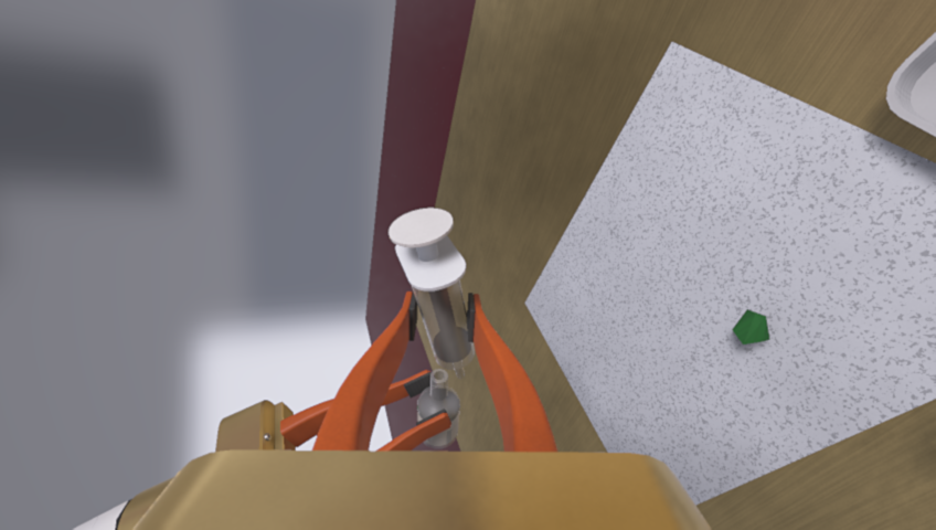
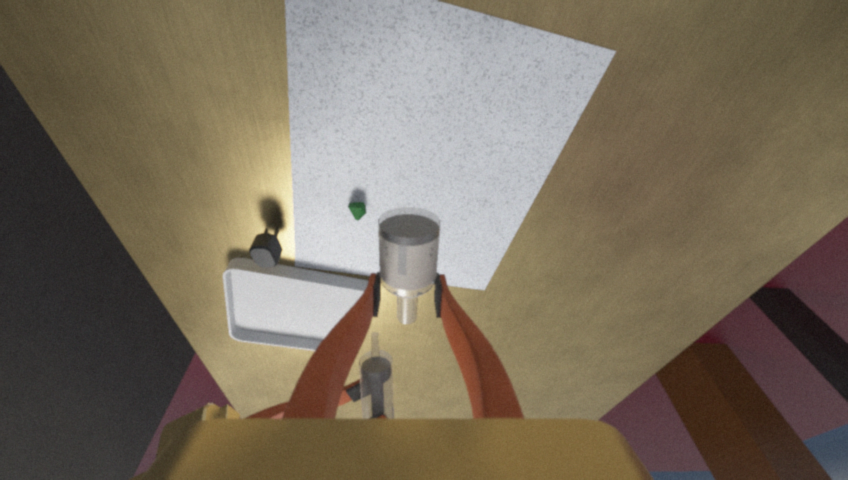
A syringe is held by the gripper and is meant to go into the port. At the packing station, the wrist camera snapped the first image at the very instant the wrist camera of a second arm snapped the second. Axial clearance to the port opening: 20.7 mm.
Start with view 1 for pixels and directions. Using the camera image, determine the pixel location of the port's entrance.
[439, 375]

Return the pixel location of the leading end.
[460, 375]

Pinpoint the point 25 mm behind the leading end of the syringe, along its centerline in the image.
[453, 347]

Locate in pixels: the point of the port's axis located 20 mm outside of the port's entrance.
[439, 354]

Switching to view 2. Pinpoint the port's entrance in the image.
[407, 317]

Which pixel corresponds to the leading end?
[374, 333]

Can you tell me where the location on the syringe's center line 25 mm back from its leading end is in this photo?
[376, 366]

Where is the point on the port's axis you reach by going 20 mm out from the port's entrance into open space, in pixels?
[406, 341]

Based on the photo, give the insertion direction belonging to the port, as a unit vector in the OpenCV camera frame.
[0.04, -0.83, -0.56]

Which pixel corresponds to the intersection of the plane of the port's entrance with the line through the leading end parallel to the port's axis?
[373, 309]

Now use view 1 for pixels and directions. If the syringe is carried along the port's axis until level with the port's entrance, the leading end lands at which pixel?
[459, 397]

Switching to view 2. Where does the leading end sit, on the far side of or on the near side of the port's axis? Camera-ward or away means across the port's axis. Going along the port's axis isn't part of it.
Far side

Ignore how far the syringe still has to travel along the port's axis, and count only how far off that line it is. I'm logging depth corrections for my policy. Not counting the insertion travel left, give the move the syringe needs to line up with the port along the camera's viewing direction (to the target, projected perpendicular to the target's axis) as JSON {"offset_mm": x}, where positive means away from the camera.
{"offset_mm": -7.2}

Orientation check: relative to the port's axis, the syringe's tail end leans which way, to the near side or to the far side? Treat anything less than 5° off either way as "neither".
Near side

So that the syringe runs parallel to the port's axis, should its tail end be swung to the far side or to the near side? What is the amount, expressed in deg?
12° to the far side

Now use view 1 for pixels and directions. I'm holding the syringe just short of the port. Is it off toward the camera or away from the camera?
It's off toward the camera.

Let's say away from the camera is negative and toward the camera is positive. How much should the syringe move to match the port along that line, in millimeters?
-15.8 mm

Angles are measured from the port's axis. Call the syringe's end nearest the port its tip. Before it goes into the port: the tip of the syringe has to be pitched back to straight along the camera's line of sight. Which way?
Toward the lens
